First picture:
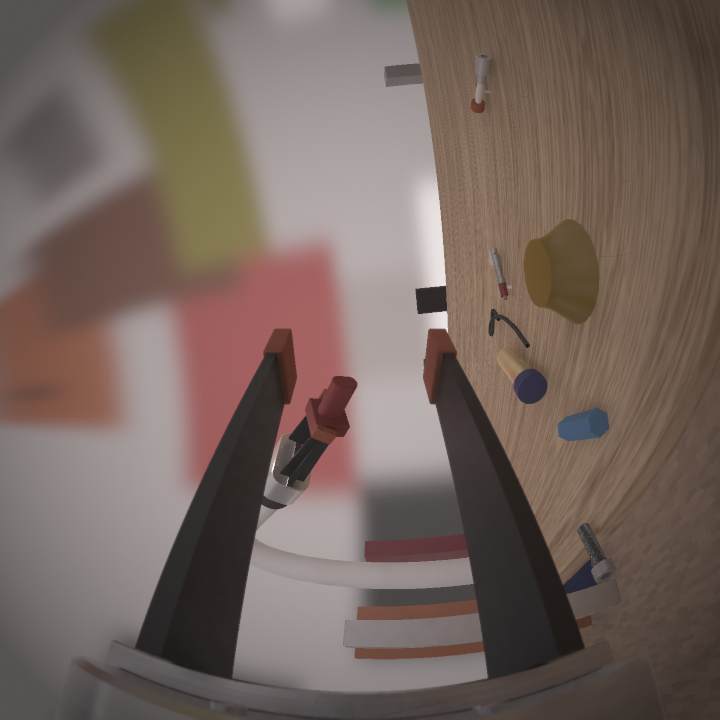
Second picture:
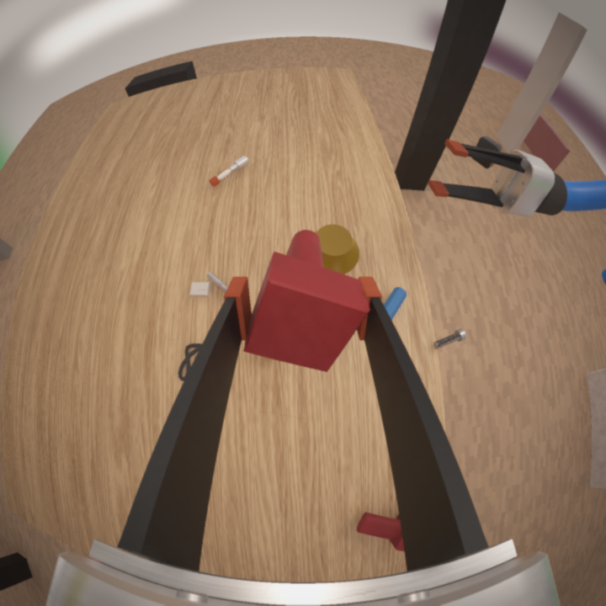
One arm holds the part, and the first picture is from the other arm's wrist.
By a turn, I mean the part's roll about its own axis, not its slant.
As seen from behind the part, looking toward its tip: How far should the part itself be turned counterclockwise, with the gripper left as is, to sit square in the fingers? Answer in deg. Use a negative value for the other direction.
21

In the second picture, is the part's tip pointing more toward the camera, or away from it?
Away

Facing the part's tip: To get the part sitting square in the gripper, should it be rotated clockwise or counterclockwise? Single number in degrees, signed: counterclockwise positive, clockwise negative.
-21

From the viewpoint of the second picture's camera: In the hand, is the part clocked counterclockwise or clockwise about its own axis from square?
Clockwise
